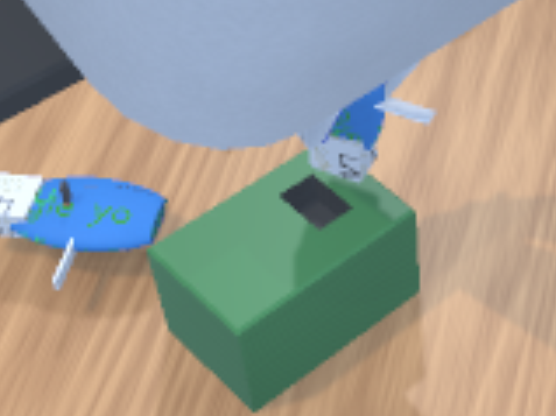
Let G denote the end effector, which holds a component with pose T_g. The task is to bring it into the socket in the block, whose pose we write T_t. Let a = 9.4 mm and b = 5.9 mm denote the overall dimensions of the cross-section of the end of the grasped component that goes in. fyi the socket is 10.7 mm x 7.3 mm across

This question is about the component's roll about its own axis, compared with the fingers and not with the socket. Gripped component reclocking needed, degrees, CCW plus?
-23°

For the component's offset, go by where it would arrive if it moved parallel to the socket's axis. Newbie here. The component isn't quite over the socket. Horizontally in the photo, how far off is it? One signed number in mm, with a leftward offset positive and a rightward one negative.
-5 mm

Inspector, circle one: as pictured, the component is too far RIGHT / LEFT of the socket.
Right

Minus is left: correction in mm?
-5 mm

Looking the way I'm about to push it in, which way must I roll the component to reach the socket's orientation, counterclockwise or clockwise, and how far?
Clockwise, 23°.

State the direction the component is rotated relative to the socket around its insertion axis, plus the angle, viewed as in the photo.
counterclockwise, 23°

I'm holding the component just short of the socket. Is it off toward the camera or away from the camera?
It's off away from the camera.
